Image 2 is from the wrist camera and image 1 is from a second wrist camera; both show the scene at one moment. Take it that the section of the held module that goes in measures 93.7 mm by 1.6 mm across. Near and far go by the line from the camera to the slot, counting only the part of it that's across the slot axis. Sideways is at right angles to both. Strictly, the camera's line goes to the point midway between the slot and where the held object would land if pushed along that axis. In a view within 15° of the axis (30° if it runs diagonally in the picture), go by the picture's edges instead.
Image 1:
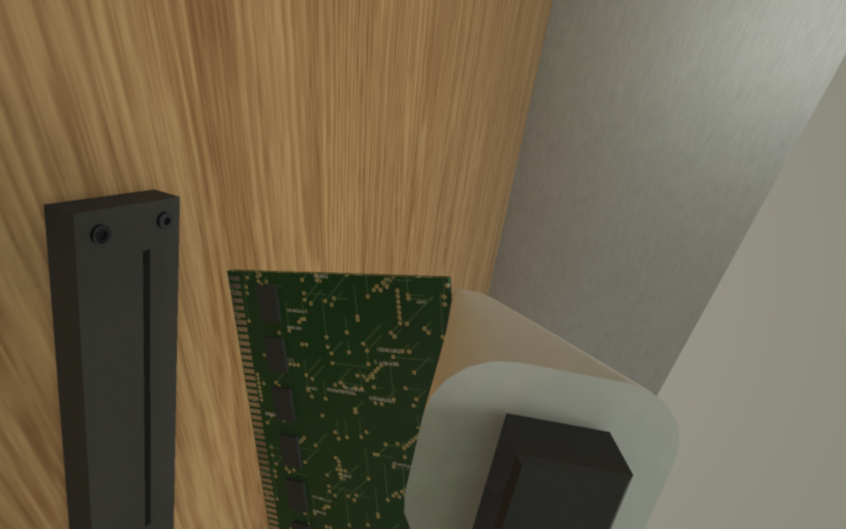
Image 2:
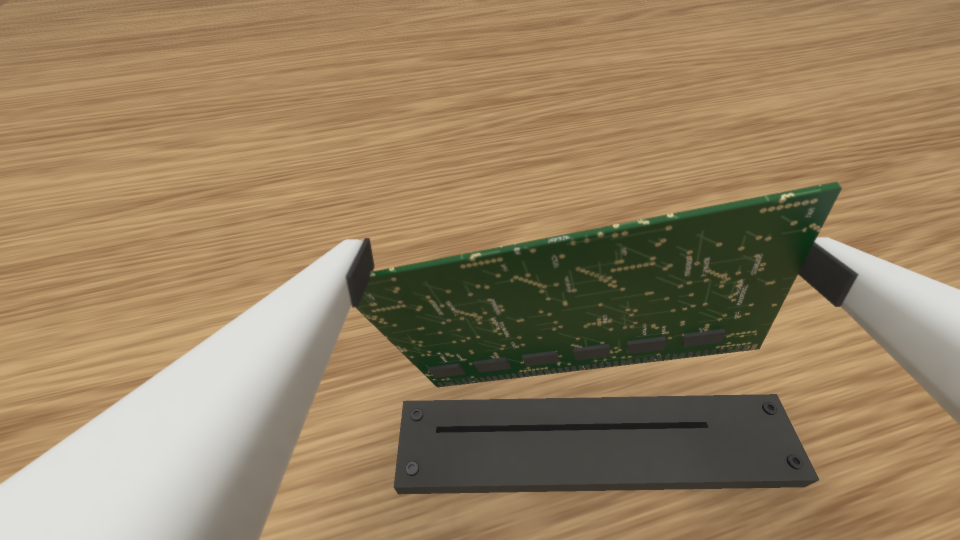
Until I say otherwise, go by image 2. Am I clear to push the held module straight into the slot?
Not yet. Swing the held module's tail end 12° right and 11° farther from the camera, pivoting on its leading end. Shift the held module 2.9 mm right and 4.9 mm closer to the camera. Then push it straight in.
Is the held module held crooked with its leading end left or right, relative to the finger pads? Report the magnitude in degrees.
right, 16°
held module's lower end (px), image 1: (254, 430)
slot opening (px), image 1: (147, 403)
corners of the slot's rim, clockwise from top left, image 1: (142, 257), (150, 255), (150, 518), (145, 523)
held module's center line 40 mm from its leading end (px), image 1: (380, 454)
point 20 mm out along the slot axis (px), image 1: (204, 427)
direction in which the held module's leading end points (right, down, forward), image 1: [-0.93, -0.02, 0.38]
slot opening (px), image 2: (571, 427)
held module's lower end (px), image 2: (584, 367)
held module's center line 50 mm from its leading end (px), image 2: (560, 273)
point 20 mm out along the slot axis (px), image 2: (581, 403)
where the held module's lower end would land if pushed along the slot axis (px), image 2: (568, 411)
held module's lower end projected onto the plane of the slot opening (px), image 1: (163, 392)
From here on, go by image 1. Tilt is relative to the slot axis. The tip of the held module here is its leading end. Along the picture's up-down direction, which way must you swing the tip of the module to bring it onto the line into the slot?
Upward
